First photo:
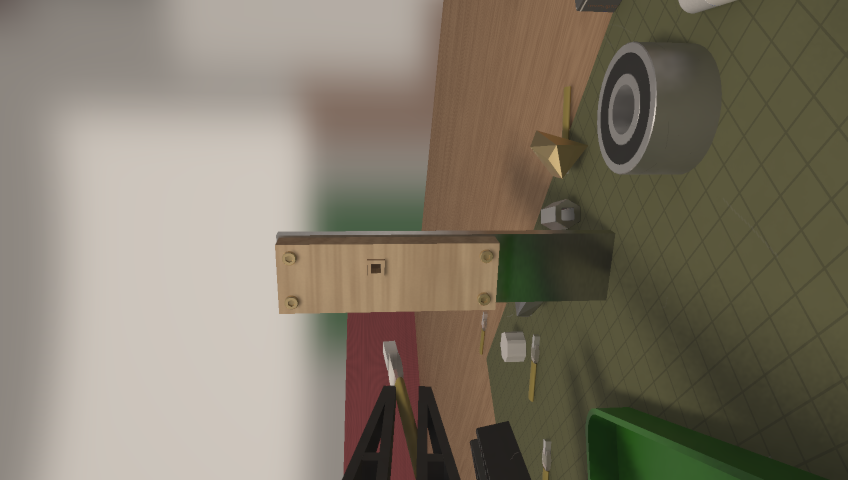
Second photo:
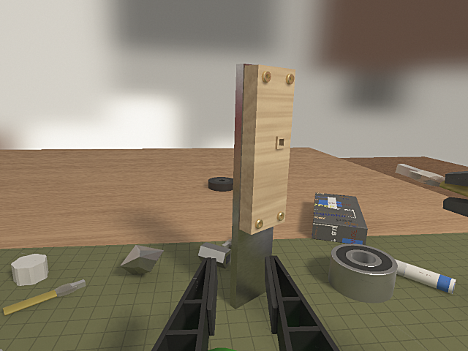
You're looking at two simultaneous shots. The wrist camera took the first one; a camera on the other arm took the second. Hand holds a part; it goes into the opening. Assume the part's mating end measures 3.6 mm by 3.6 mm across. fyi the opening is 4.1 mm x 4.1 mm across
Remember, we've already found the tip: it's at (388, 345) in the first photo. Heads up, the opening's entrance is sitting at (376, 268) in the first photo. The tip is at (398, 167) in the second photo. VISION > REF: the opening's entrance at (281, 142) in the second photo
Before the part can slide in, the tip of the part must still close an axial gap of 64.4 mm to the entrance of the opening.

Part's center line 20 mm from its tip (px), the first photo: (400, 391)
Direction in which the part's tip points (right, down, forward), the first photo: [-0.22, -0.47, 0.86]
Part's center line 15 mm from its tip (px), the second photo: (435, 180)
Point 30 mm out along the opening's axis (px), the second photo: (328, 149)
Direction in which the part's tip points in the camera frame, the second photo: [-0.52, -0.34, 0.78]
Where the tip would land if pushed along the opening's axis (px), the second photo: (280, 147)
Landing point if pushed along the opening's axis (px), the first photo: (383, 270)
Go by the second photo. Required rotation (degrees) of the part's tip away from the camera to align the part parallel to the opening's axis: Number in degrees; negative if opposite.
-9
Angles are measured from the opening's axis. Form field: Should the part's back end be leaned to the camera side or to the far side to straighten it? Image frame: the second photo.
The back end should be leaned 9° to the far side.
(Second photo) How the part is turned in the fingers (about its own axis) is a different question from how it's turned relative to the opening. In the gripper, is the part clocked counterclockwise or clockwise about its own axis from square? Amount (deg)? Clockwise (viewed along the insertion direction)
Unclear from this view: probably between 8° clockwise and 21° counterclockwise. I'd look again from closer, or from another side.
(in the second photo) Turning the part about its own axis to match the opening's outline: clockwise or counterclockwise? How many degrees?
Can't tell exactly from this view: probably between 13° clockwise and 16° counterclockwise. I'd look again from closer, or from another side.
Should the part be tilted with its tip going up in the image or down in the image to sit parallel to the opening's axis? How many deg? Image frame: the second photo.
9° down
